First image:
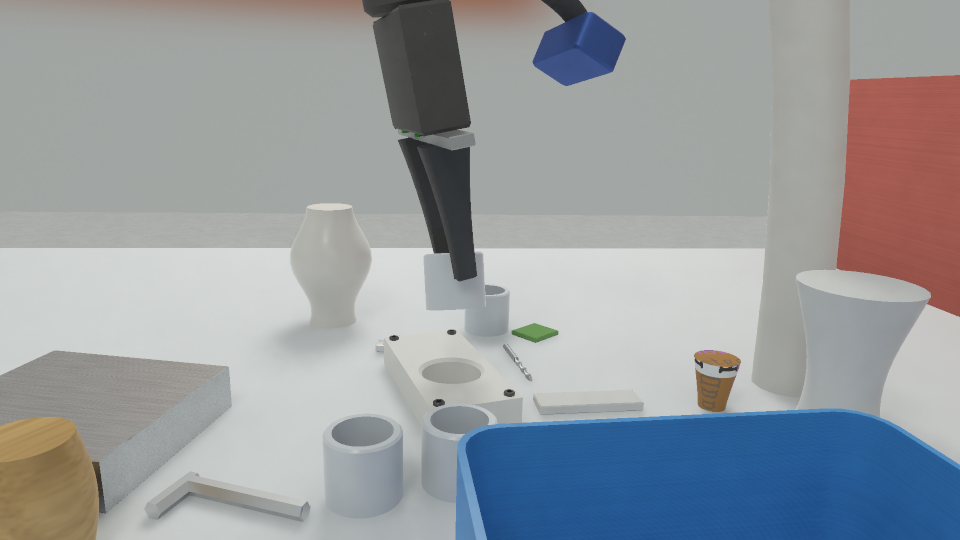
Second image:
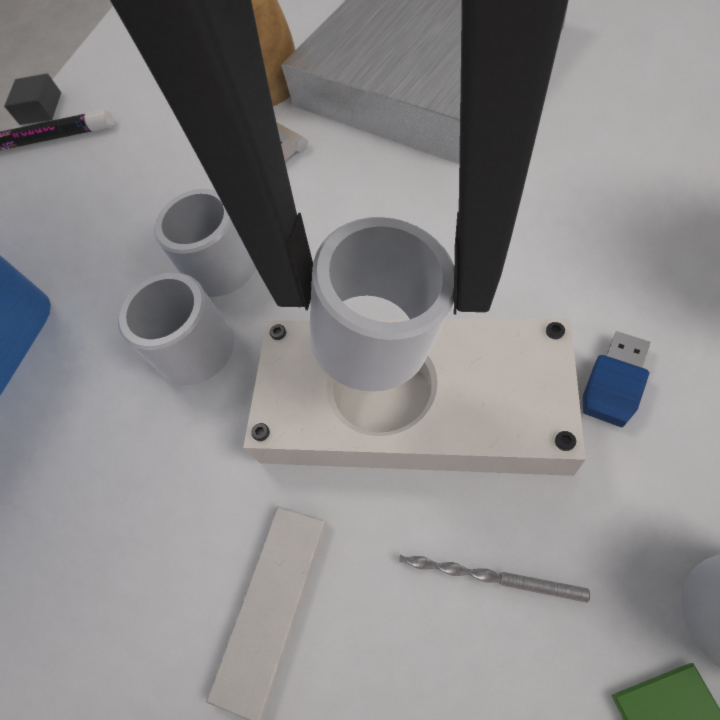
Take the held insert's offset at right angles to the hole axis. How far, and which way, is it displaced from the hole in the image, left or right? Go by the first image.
2.0 mm right
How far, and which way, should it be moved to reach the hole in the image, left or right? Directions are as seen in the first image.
2.0 mm left
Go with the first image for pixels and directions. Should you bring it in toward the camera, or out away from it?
In toward the camera
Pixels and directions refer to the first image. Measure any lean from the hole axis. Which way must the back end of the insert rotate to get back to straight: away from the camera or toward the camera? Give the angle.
Toward the camera, 15°
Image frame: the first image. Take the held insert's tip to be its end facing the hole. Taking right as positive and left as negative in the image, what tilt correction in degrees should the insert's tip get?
-4°
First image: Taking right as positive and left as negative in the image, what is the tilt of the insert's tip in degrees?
4°
